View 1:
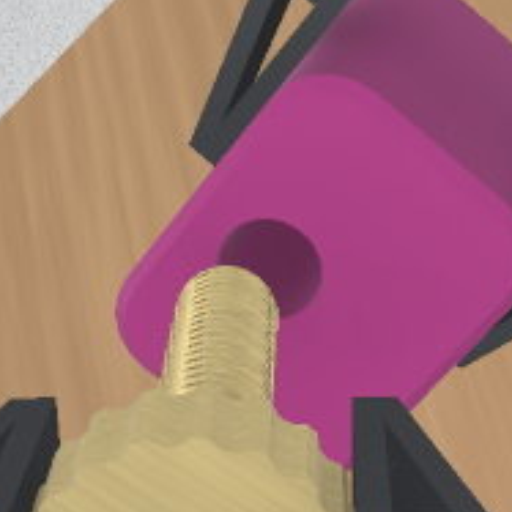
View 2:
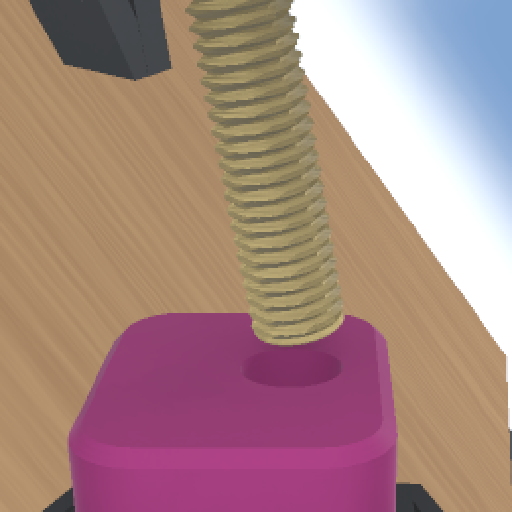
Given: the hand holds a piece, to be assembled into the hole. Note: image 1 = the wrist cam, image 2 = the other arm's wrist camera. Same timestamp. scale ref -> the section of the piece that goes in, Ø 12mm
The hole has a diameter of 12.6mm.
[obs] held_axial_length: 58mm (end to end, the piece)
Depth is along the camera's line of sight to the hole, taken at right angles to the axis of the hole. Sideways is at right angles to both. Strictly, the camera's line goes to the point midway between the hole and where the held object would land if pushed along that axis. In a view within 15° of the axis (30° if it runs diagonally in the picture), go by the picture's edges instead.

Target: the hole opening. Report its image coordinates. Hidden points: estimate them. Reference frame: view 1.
x=269, y=269

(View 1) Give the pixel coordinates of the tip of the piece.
x=227, y=310

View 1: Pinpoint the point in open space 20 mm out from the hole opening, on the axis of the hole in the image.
x=228, y=339

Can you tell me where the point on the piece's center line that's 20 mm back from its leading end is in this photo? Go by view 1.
x=217, y=387

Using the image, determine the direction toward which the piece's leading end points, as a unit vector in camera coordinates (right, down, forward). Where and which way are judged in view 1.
[-0.01, -0.44, 0.90]

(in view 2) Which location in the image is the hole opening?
x=291, y=367

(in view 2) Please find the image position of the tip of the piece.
x=299, y=324

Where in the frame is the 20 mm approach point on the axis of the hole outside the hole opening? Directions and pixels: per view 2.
x=288, y=206

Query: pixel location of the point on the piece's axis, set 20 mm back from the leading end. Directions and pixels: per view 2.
x=270, y=172

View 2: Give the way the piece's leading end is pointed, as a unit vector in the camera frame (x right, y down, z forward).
[0.15, 0.84, 0.52]

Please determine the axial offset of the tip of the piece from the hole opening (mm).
3 mm

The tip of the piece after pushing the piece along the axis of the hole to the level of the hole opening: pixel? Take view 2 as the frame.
x=299, y=349

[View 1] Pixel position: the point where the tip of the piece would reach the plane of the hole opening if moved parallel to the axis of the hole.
x=234, y=299

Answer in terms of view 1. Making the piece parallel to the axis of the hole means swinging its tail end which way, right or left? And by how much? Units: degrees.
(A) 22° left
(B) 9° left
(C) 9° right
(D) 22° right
B

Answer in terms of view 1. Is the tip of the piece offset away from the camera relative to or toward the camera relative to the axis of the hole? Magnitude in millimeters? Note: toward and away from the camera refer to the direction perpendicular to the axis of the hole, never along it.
away, 6 mm

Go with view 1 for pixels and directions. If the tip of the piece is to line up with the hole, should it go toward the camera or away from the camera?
toward

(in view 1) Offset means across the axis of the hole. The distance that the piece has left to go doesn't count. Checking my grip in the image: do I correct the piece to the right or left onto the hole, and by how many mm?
Right, 2 mm

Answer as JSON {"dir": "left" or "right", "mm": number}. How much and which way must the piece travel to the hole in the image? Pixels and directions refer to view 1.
{"dir": "right", "mm": 2}

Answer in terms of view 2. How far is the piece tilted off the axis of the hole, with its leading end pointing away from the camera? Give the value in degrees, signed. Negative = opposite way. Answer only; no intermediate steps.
6

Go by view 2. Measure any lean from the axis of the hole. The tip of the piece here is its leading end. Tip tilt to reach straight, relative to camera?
6° toward the camera.

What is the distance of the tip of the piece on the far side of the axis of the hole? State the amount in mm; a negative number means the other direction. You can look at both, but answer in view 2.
6
